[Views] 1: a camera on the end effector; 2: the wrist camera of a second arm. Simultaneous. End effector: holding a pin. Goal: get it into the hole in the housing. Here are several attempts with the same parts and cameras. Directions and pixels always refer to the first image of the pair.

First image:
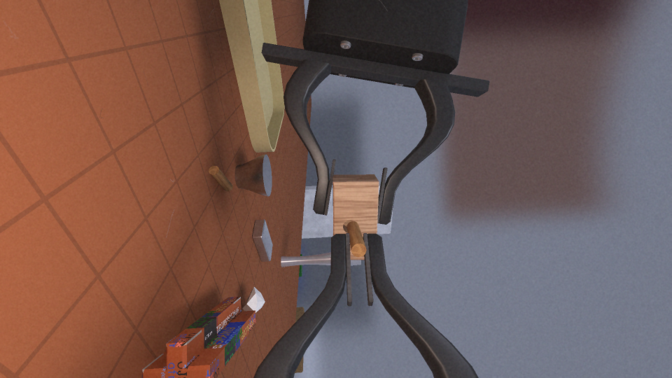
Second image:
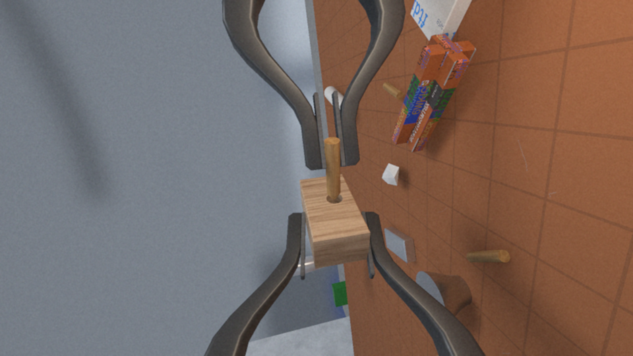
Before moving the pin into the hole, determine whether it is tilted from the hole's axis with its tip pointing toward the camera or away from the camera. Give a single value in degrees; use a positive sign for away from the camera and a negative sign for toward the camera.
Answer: 1
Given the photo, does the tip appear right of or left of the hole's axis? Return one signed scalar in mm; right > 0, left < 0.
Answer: 1
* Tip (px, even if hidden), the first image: (352, 224)
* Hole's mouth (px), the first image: (350, 226)
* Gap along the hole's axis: 2 mm

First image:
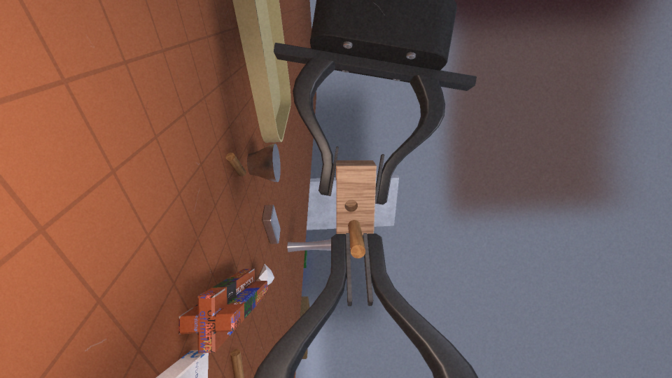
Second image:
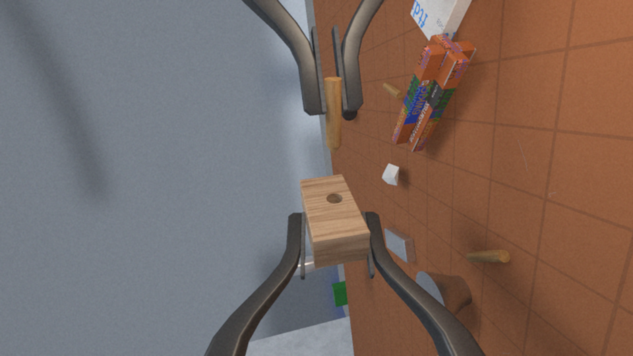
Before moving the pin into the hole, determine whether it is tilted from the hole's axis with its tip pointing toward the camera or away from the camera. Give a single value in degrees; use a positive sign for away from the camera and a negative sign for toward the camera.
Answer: 0
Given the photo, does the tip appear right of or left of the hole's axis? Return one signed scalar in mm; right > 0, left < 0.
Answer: 0
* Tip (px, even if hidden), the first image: (353, 222)
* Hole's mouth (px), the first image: (351, 205)
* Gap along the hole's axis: 24 mm
